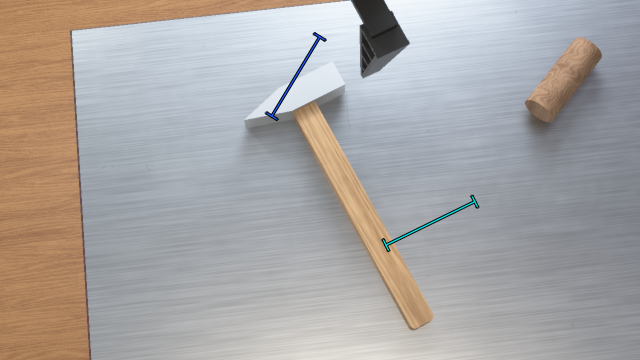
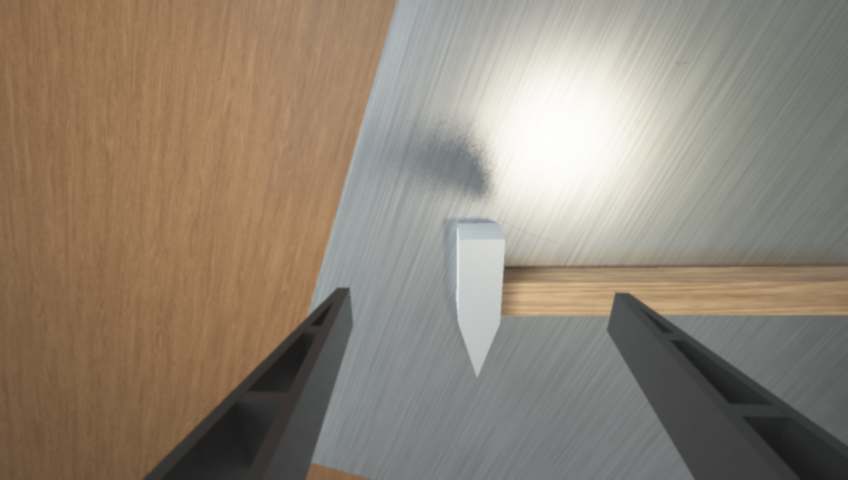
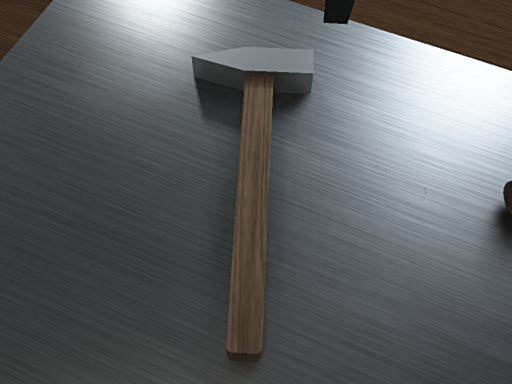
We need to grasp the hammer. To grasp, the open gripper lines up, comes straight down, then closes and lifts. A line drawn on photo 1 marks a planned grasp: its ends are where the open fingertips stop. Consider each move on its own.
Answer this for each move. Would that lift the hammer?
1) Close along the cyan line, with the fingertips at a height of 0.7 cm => No
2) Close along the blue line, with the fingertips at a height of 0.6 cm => No
